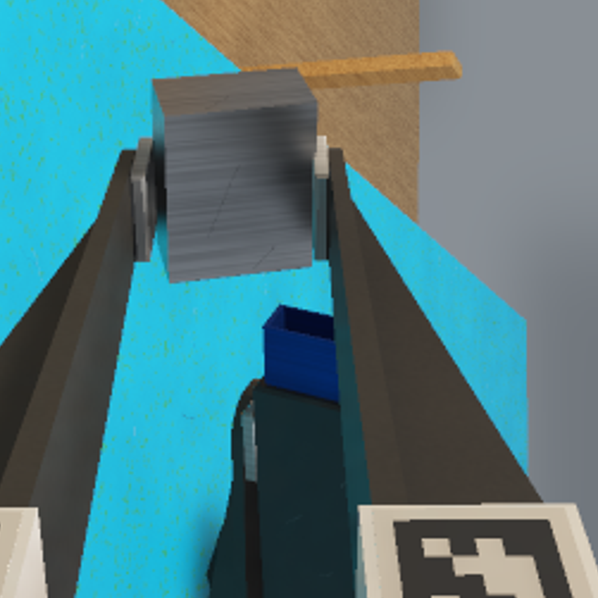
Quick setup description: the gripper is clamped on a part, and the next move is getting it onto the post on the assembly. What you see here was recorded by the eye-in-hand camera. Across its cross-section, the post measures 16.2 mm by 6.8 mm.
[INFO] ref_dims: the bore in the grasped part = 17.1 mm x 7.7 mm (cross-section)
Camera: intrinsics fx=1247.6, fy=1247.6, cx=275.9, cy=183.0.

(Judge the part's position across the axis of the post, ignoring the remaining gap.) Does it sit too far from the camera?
No.
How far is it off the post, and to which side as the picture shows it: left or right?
13 mm to the left
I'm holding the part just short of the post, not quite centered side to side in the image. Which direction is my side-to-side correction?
Rightward.
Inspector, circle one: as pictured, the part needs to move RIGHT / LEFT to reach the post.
Right
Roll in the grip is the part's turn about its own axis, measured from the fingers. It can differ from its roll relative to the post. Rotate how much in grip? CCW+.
-13°
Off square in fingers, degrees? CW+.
-13°
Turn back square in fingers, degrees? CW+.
+13°
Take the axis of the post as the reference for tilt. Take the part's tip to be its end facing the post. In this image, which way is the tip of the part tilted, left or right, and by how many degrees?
Left, 3 degrees
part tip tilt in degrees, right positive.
-3
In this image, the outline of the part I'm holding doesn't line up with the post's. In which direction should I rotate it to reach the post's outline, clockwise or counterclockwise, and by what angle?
Clockwise, 37°.
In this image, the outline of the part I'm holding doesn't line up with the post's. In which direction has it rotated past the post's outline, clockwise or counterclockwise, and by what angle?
Counterclockwise, 37°.
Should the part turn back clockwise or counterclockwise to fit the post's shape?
clockwise
